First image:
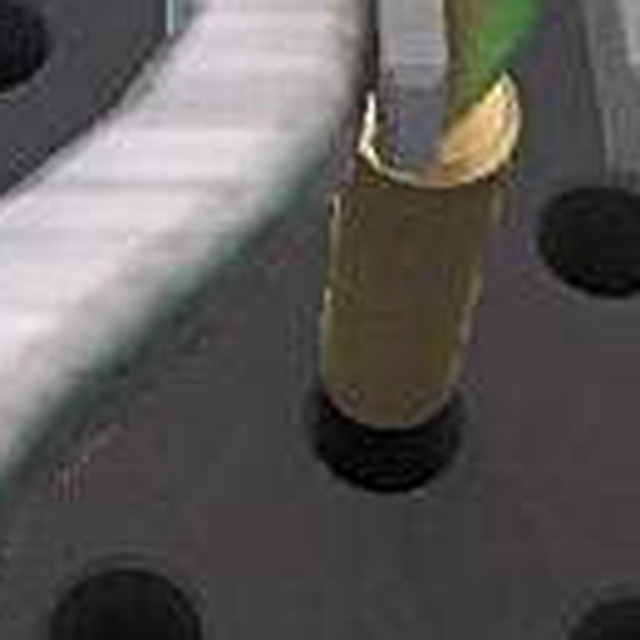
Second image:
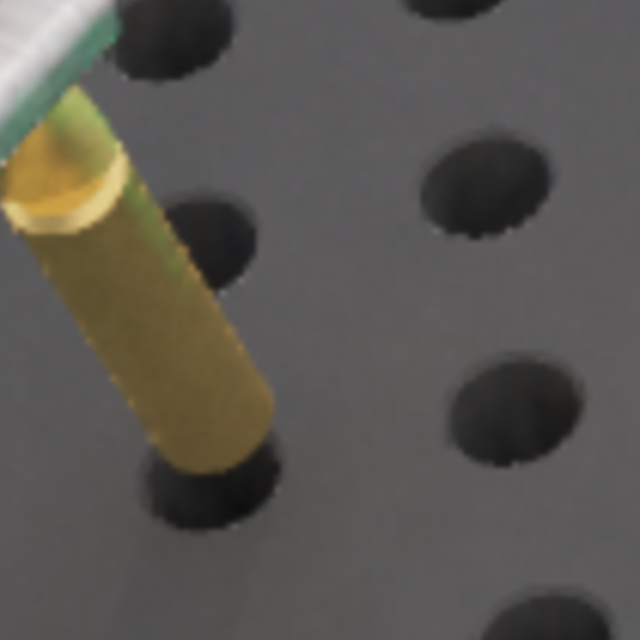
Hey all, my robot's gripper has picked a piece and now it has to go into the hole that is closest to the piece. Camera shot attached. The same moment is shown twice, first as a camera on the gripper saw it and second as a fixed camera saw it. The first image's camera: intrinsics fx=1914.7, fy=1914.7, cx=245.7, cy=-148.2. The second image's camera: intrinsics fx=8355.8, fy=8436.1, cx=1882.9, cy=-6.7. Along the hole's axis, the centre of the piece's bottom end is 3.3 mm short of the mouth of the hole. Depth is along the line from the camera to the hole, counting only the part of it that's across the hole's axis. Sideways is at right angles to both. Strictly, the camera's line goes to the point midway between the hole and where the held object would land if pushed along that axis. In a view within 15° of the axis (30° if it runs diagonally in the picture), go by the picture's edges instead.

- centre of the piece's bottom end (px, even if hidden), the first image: [387, 367]
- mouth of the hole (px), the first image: [384, 421]
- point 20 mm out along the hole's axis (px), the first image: [401, 232]
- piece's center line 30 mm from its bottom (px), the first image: [428, 131]
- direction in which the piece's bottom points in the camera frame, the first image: [-0.01, 0.61, 0.79]
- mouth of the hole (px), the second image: [210, 472]
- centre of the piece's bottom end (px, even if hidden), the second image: [217, 425]
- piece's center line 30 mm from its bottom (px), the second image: [74, 197]
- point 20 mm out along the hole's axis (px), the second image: [143, 287]
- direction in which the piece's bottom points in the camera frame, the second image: [0.15, 0.54, 0.83]
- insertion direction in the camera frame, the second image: [0.08, 0.67, 0.74]
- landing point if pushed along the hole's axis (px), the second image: [227, 454]
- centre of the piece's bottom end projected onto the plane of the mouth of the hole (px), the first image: [384, 395]

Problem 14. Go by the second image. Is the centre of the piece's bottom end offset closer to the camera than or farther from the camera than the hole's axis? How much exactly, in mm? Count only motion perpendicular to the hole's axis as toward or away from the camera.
farther, 1.0 mm

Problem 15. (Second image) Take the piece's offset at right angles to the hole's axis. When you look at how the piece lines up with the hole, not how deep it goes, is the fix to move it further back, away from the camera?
No

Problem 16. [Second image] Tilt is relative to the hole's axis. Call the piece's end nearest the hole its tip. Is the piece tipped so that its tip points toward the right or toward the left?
Its tip points toward the right.

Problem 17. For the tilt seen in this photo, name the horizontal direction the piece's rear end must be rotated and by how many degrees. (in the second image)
Right, 7°

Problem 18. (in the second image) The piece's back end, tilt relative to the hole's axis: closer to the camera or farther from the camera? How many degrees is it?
closer, 6°
